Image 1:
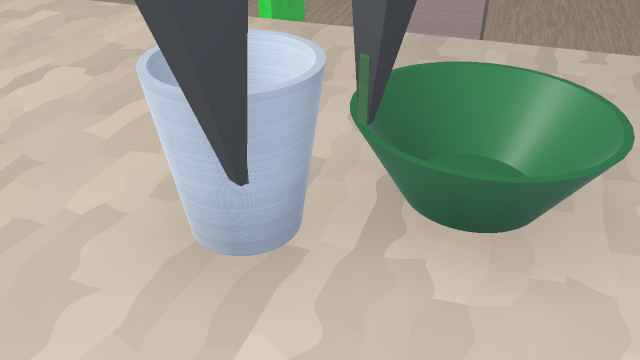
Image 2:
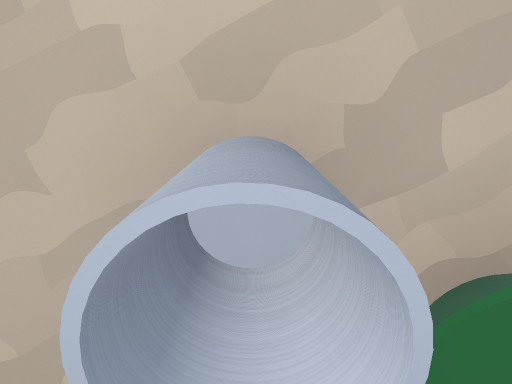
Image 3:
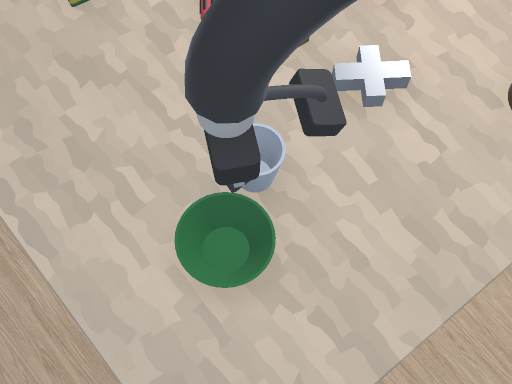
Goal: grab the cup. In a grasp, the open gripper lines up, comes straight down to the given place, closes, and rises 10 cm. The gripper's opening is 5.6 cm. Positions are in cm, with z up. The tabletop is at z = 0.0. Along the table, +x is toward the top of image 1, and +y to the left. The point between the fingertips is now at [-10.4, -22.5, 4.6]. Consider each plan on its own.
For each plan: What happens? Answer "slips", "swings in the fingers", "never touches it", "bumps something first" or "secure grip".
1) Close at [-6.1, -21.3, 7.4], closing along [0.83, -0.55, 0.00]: never touches it
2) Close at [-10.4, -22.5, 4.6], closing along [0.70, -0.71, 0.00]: slips
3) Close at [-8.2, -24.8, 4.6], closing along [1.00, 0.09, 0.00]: never touches it
